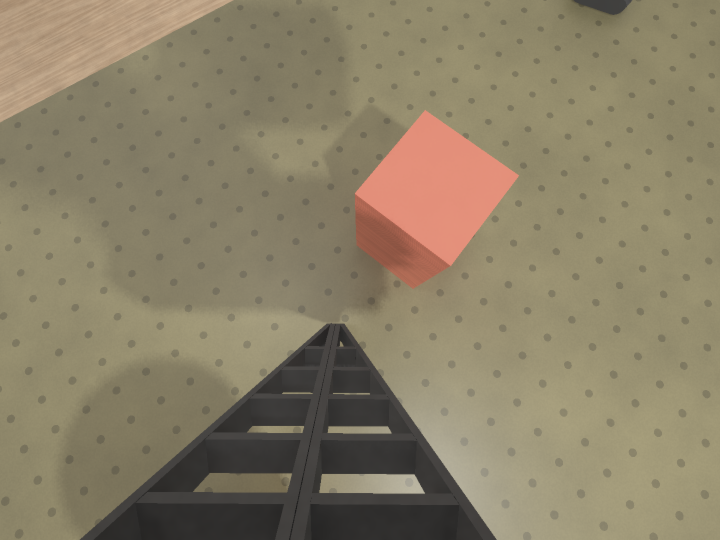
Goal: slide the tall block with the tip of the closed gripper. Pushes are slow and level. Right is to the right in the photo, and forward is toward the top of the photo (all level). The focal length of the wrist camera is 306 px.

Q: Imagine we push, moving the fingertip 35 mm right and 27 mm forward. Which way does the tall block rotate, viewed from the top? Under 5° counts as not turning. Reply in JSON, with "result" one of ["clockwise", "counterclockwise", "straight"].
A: {"result": "counterclockwise"}

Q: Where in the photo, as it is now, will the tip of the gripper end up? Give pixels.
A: (416, 269)

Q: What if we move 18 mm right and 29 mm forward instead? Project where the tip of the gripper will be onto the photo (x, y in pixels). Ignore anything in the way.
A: (376, 264)

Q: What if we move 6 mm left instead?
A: (321, 331)

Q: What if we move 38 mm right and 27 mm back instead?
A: (425, 397)

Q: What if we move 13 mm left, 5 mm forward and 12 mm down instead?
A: (309, 319)

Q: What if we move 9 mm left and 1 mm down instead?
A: (315, 331)

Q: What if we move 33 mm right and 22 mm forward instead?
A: (409, 281)
